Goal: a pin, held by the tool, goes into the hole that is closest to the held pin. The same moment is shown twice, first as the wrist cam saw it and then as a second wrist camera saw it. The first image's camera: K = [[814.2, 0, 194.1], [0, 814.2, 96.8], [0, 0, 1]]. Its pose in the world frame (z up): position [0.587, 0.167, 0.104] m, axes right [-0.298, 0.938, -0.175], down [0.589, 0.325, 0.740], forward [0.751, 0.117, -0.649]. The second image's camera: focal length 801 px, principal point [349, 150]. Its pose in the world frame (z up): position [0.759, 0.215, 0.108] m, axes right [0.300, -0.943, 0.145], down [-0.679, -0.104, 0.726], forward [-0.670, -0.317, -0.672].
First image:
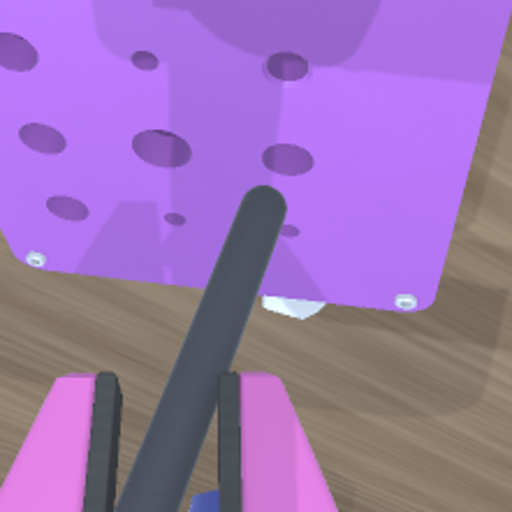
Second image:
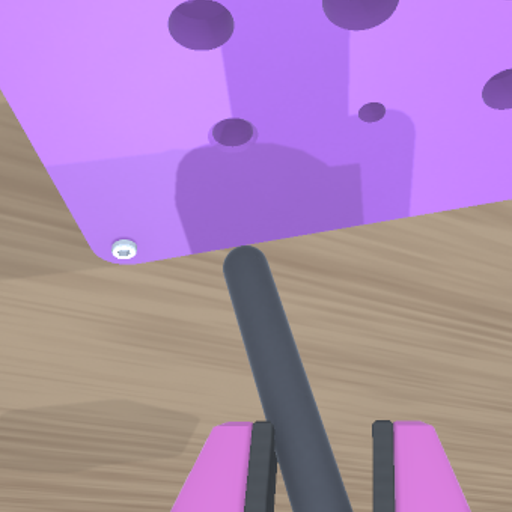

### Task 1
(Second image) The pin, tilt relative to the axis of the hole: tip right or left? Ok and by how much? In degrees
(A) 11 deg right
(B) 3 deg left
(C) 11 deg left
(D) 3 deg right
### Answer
C
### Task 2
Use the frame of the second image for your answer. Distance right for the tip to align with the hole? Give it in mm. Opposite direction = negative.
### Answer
0
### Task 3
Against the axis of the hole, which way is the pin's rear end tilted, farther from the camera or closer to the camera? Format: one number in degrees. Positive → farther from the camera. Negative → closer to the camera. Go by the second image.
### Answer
-2
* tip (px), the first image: [270, 190]
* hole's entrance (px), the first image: [286, 70]
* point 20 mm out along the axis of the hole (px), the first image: [271, 177]
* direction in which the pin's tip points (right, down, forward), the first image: [0.36, -0.71, 0.60]
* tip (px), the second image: [240, 250]
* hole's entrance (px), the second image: [233, 135]
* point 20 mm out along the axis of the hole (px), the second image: [240, 238]
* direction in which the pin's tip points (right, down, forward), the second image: [-0.33, -0.68, 0.65]
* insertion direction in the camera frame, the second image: [-0.15, -0.73, 0.67]
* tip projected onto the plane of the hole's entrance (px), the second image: [232, 135]
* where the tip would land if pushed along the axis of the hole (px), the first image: [287, 70]
